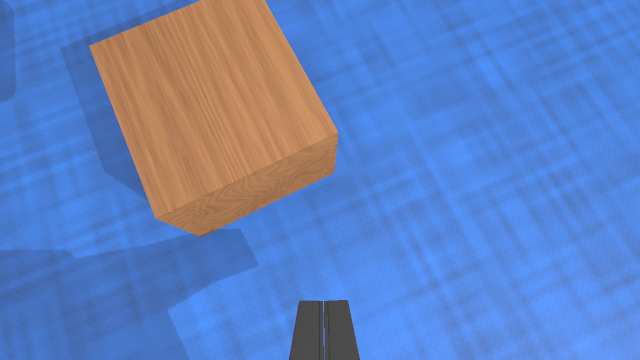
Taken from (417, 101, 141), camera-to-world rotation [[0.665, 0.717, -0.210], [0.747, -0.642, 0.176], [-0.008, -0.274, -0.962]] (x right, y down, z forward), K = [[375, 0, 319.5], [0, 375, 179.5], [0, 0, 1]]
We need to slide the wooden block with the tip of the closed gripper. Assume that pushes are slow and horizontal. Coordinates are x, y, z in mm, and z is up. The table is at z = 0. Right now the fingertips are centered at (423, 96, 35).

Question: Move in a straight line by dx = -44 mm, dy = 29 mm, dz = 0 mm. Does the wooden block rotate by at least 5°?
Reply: Yes.

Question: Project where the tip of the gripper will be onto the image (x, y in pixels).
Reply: (299, 134)

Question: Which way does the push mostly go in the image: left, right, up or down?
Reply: up

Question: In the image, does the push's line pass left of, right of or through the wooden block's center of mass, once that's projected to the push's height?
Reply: Right of it

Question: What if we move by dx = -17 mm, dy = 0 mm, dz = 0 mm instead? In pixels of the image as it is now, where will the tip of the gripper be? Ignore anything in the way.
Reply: (281, 267)
